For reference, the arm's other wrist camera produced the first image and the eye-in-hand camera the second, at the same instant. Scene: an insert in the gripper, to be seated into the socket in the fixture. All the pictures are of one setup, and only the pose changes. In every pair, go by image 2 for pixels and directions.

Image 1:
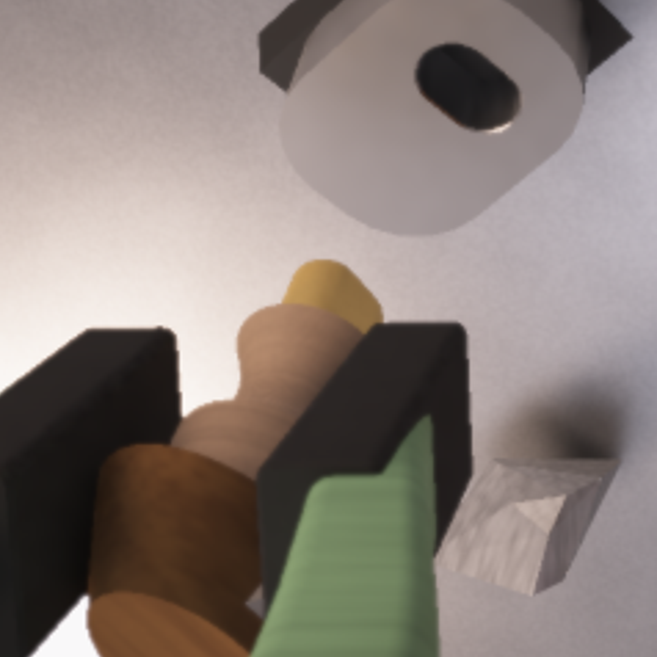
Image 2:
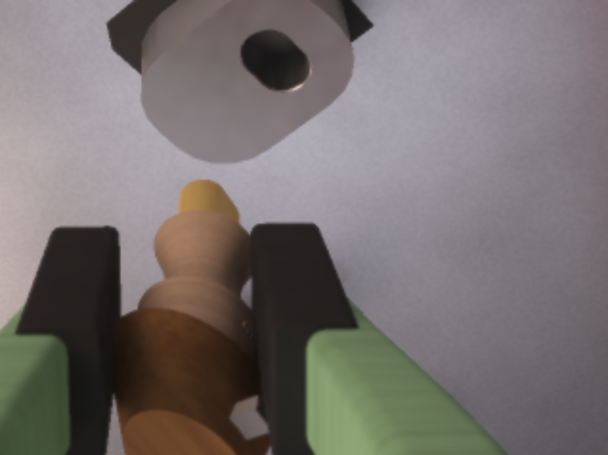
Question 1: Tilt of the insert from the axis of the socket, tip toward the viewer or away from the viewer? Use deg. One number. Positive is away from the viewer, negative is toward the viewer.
-0.4
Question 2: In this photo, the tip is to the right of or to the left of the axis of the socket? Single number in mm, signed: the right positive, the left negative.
-12.3
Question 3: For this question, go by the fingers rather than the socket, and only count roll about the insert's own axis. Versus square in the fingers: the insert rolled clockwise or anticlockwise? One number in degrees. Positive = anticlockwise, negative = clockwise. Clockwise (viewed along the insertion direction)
+29.7
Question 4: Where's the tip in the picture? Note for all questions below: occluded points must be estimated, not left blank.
[210, 205]
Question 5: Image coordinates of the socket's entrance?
[275, 61]

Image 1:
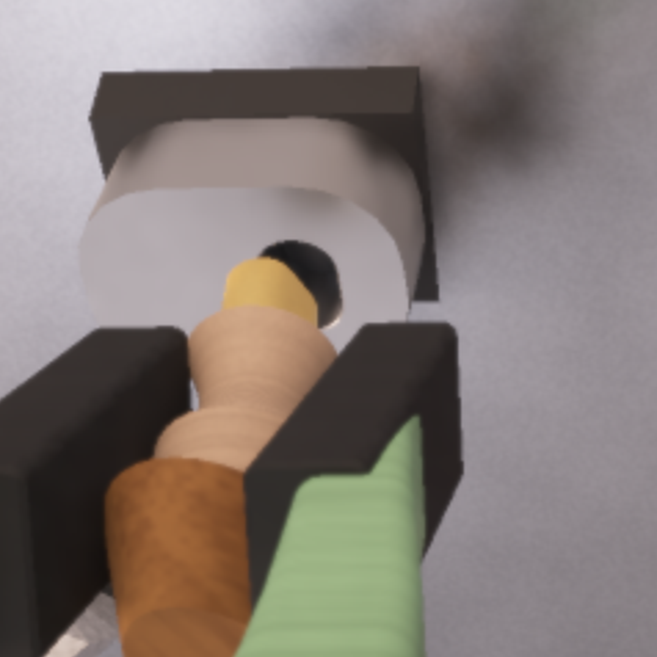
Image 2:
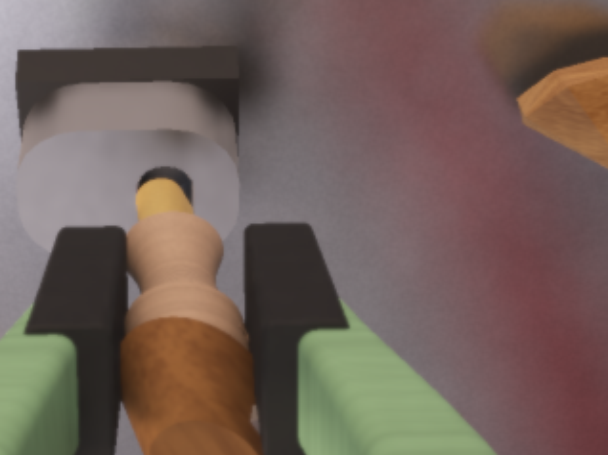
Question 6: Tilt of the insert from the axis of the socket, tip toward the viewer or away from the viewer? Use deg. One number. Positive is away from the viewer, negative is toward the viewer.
-2.7
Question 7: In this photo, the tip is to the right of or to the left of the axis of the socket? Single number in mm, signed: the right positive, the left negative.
-0.2
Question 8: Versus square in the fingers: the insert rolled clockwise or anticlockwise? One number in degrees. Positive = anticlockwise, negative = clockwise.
+22.7
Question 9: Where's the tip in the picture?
[164, 204]
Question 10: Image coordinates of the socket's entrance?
[165, 199]

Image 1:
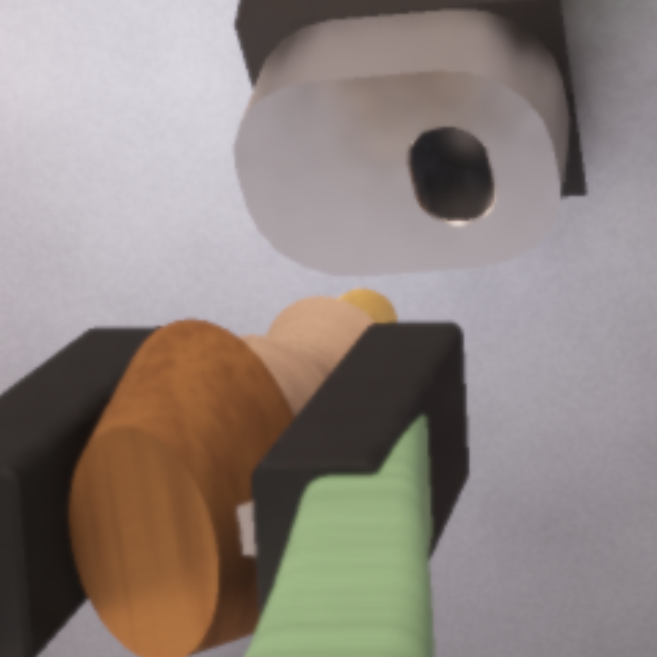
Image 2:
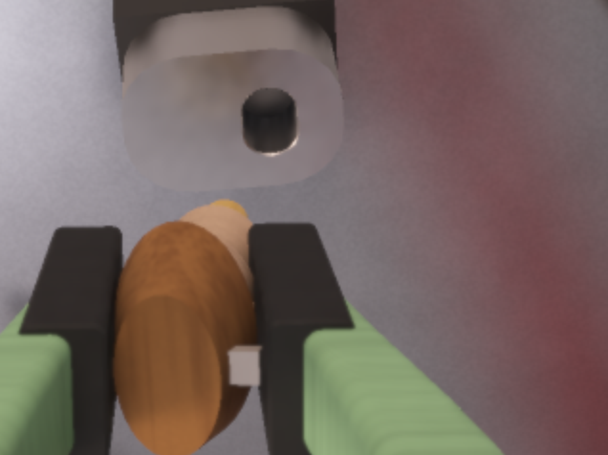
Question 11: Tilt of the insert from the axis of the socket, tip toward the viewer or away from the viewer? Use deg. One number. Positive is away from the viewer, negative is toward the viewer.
+19.9
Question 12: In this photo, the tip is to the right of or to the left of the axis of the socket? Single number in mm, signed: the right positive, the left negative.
-8.3
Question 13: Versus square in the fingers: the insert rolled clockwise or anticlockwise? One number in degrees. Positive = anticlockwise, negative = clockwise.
+2.5
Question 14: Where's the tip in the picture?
[226, 232]
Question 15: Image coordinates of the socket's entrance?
[270, 122]
